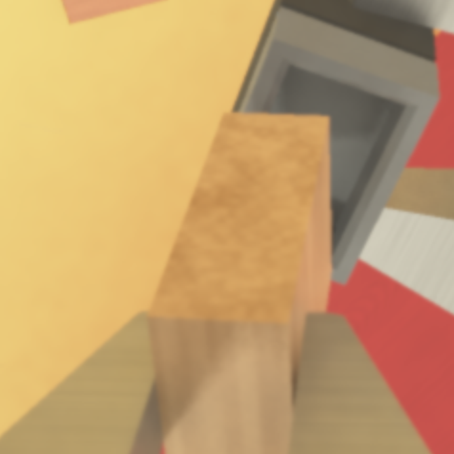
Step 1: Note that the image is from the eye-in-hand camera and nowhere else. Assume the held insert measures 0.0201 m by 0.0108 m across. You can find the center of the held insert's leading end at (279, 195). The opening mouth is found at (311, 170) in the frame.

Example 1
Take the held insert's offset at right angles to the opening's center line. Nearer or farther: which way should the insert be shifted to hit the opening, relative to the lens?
Farther

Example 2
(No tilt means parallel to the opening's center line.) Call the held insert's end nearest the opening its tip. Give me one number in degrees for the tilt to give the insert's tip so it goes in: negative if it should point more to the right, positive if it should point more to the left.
+2.7°

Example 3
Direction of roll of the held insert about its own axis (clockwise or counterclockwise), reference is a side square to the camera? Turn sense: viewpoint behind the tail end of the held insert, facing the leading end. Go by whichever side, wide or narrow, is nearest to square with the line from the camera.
counterclockwise

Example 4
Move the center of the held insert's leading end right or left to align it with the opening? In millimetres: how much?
3.1 mm right

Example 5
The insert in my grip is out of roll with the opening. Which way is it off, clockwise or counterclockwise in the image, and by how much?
Counterclockwise, by 21.6°.

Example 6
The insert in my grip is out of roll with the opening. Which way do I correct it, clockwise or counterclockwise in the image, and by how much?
Clockwise, by 21.6°.

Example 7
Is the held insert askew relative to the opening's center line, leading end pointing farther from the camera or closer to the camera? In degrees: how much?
0.6° farther

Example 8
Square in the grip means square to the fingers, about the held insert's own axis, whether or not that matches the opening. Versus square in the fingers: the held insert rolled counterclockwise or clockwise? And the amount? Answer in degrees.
0.0°

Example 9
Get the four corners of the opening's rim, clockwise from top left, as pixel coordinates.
(288, 68), (406, 110), (332, 261), (223, 226)

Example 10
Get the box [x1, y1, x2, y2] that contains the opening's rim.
[223, 68, 406, 261]

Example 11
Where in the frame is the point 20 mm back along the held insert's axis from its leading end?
(248, 323)

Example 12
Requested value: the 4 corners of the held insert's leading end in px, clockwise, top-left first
(223, 112), (328, 116), (331, 272), (235, 267)

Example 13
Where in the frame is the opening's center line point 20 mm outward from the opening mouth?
(297, 288)

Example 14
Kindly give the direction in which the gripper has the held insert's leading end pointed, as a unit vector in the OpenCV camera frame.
[0.08, -0.49, 0.87]

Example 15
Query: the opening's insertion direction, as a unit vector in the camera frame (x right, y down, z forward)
[0.03, -0.50, 0.86]

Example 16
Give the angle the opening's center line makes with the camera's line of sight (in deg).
34.6

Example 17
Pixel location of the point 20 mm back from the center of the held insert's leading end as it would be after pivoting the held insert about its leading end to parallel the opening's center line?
(258, 326)
